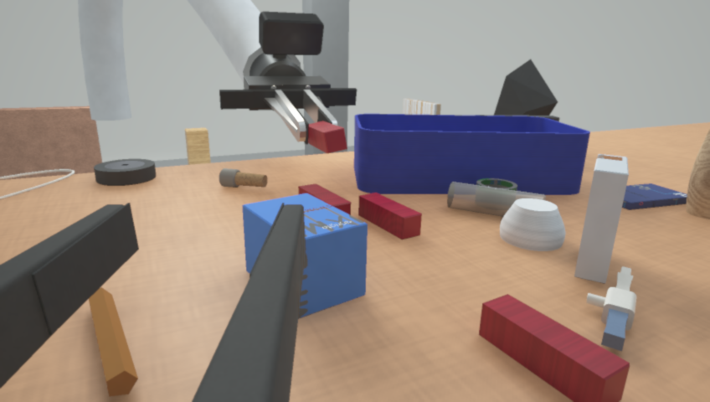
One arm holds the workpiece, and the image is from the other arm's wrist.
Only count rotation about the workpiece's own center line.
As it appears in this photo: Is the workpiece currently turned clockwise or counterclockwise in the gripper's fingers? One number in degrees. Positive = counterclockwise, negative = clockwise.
+9
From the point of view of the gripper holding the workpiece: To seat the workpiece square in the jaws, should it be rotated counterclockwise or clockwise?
Counterclockwise
